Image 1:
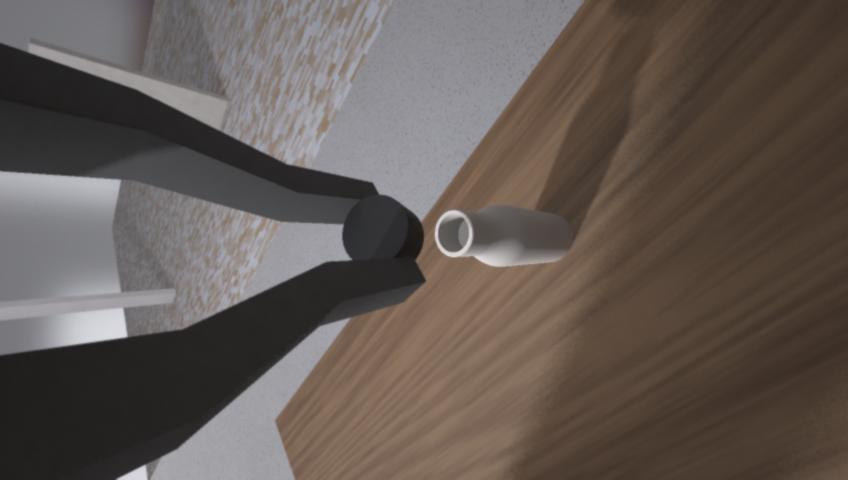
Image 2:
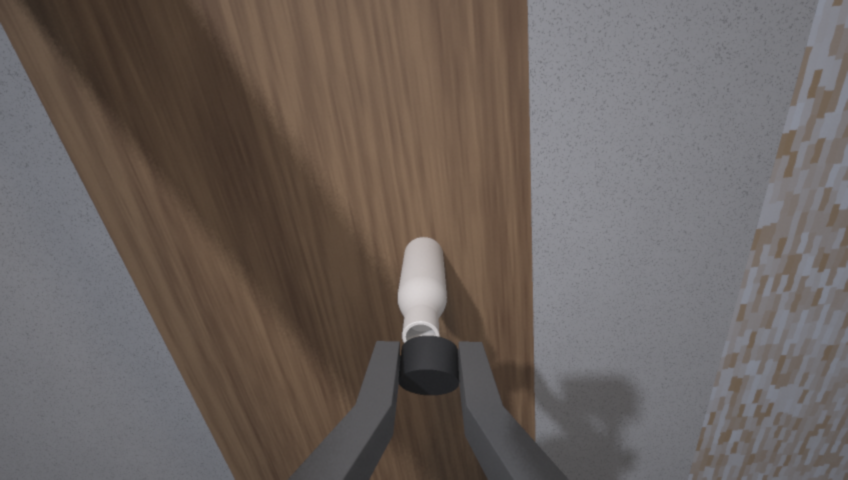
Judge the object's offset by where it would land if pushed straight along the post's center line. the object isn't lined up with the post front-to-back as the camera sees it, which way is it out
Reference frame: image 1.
back, away from the camera
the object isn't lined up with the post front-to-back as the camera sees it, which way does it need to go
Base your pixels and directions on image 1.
forward, toward the camera
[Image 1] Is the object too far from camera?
Yes
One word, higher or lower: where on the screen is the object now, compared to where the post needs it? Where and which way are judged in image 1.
lower
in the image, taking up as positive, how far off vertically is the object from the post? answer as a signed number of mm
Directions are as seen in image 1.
-2.9 mm
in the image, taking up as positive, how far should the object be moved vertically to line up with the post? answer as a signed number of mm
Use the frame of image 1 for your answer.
+2.9 mm
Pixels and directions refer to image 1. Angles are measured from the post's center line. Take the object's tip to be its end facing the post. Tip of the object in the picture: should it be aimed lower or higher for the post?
higher
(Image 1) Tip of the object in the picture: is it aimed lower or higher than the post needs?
lower
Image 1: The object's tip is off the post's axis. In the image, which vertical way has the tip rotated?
Down
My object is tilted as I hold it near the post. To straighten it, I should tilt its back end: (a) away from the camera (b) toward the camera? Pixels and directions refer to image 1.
a
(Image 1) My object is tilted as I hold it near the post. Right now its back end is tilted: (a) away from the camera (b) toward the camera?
b
